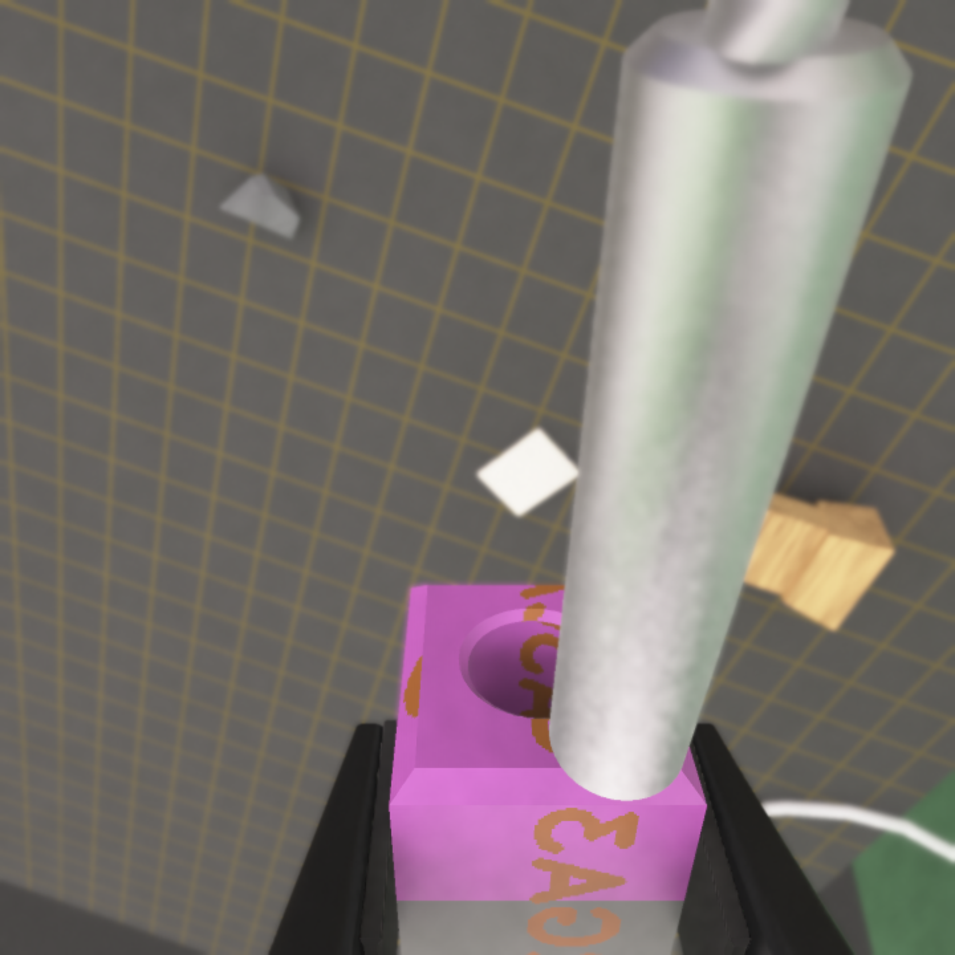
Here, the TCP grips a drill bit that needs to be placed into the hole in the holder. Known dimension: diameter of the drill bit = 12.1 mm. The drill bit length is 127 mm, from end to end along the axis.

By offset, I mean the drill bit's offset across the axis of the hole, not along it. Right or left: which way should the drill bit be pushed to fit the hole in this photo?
It should be pushed to the left.
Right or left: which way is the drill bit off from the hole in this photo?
It's off to the right.
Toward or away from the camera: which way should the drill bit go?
Away from the camera
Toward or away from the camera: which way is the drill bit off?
Toward the camera
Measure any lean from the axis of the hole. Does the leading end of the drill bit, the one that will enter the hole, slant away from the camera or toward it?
away
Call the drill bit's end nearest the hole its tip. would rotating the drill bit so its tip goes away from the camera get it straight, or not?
no
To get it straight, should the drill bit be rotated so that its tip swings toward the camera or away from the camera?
Toward the camera
